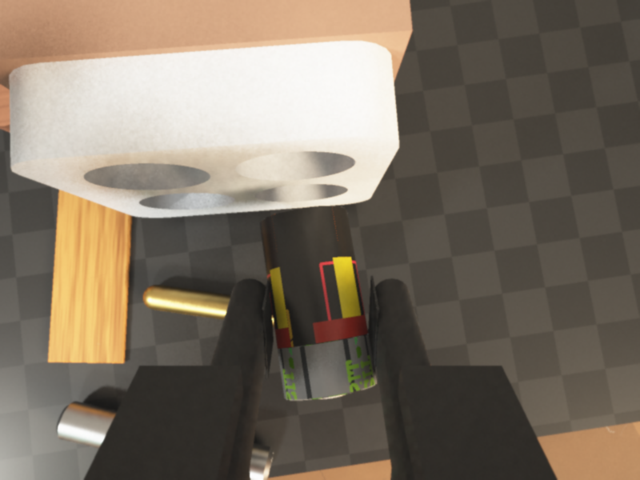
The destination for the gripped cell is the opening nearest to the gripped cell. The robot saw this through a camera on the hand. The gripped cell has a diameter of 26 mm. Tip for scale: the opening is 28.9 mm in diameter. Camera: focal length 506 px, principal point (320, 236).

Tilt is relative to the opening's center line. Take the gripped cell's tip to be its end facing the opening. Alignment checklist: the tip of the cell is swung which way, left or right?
left
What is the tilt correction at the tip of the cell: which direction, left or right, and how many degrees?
Right, 5°
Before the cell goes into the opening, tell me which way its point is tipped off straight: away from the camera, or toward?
Away
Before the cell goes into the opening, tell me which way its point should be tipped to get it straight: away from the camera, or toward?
Toward
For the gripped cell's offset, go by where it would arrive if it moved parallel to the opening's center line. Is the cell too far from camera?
No
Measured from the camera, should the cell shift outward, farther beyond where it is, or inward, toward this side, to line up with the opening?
Outward
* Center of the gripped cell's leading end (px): (303, 216)
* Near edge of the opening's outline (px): (301, 184)
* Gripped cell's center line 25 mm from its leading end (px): (316, 301)
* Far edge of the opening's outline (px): (302, 201)
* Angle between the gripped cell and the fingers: 55°
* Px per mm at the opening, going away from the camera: 0.6
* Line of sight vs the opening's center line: 80°
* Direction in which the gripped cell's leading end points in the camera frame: [-0.16, -0.97, 0.17]
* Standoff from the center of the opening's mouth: 8 mm
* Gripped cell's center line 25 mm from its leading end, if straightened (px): (309, 302)
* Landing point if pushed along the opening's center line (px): (301, 188)
